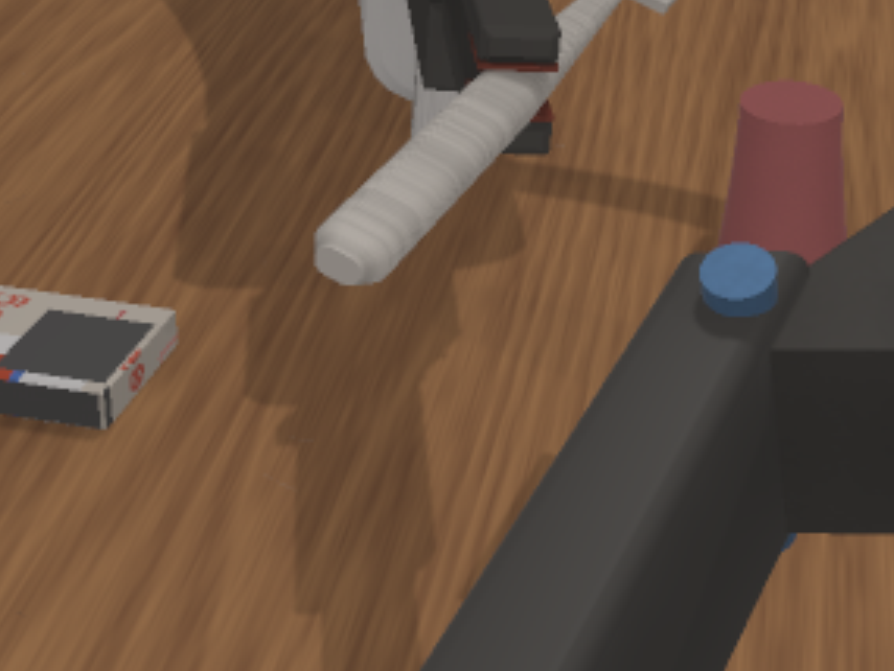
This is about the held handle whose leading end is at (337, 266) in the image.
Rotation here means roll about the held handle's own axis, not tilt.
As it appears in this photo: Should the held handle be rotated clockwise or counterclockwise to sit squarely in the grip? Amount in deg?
17° counterclockwise

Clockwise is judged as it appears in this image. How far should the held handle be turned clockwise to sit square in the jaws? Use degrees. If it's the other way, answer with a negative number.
-17
